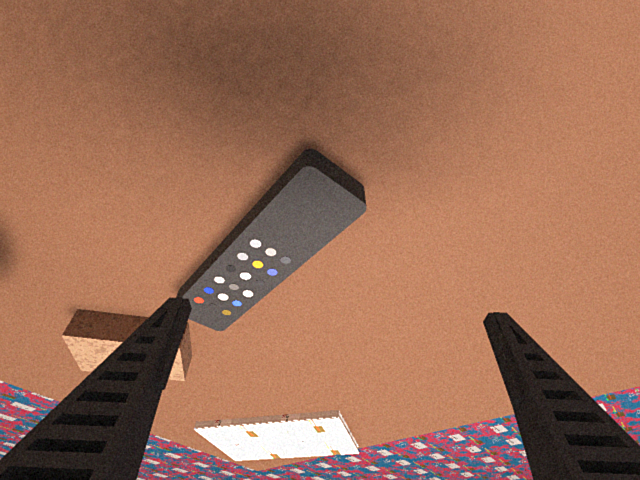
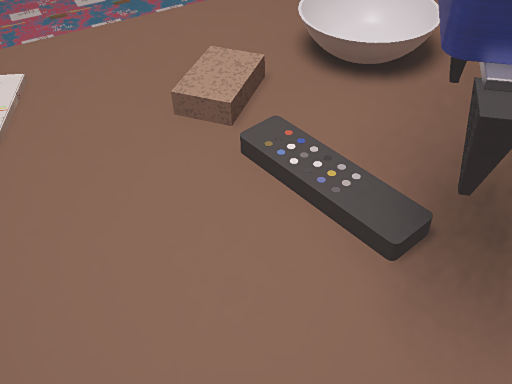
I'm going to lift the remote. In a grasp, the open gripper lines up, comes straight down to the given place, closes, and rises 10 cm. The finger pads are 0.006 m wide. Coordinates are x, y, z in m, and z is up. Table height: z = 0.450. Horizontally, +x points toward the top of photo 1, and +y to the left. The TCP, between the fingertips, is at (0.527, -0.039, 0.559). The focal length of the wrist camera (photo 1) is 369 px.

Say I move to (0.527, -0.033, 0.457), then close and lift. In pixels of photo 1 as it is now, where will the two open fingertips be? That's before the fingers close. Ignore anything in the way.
(230, 155) and (421, 165)

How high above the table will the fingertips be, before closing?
0.007 m

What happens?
It slips out as the fingers close.

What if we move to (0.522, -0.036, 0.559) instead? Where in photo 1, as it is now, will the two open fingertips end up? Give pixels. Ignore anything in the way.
(186, 310) and (474, 323)

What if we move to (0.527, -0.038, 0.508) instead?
(220, 213) and (451, 225)
